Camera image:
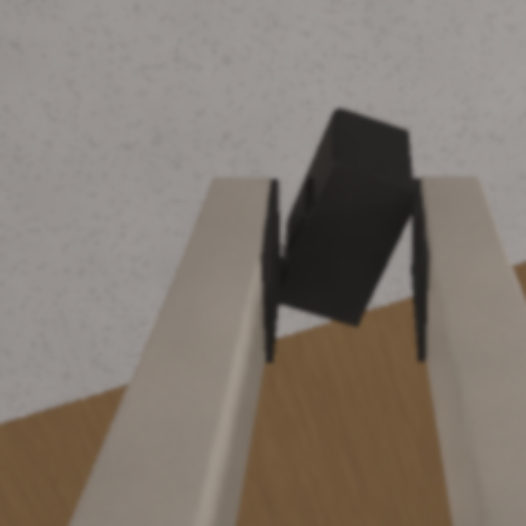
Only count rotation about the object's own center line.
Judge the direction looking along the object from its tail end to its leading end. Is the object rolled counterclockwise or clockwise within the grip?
Clockwise
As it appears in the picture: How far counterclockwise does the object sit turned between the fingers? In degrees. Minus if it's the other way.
-20.9
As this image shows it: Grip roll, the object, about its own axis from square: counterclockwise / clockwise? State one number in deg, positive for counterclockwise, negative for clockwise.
-20.9
